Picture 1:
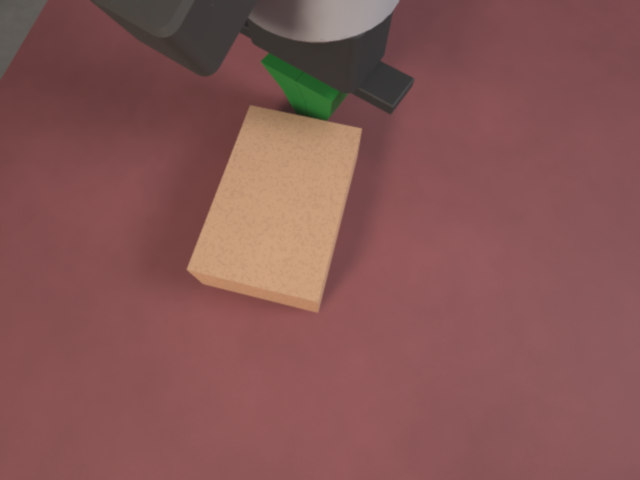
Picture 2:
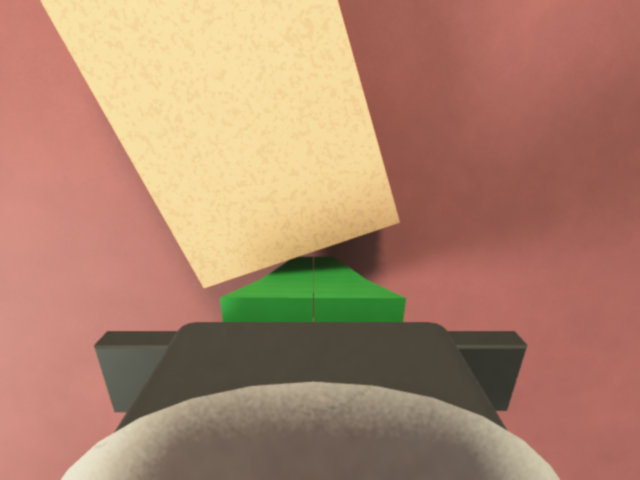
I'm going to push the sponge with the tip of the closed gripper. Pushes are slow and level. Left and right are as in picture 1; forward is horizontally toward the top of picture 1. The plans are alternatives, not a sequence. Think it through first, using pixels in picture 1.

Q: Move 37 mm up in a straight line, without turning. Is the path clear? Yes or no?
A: Path of the gripper's tip: (317, 115) to (317, 67)
Height above the table: 6 mm to 42 mm
Nothing is in the way.
Answer: Yes

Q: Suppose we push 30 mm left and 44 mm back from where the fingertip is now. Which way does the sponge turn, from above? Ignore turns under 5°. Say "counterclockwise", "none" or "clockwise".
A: Center of mass: (283, 205)
Path: (317, 115) to (263, 180)
Looking along the push, its line passes 21 mm right of the center of mass.
Pushing on the right turns it counterclockwise.
Answer: counterclockwise

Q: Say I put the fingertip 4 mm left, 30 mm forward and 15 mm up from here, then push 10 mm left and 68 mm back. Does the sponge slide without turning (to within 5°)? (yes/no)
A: Center of mass: (283, 205)
Path: (310, 57) to (290, 157)
The line of the push goes through the center of mass.
That leaves almost no lever to turn it.
Answer: yes
